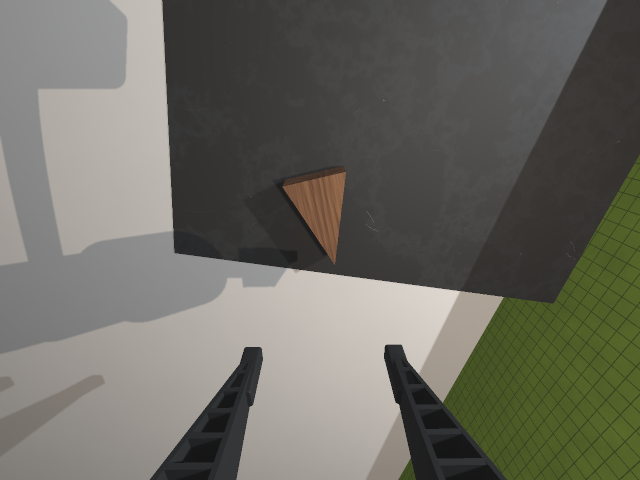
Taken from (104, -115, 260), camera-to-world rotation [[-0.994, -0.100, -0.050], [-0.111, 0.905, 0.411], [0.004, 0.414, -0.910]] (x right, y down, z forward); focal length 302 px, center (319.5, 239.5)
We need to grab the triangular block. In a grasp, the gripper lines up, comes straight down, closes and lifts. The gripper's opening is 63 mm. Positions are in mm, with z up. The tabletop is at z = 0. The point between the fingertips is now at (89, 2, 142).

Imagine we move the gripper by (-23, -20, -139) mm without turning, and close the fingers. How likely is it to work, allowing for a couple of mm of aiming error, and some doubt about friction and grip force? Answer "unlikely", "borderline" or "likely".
unlikely

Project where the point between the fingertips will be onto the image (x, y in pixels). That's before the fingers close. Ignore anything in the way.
(348, 223)

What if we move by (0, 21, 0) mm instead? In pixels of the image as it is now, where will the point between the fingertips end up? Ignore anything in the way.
(318, 380)

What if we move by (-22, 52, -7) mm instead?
(348, 409)

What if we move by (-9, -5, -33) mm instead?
(337, 306)

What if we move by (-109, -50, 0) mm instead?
(566, 290)

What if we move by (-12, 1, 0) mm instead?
(346, 354)

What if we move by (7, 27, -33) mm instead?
(307, 343)

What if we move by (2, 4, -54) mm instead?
(318, 297)

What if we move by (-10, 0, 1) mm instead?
(343, 355)
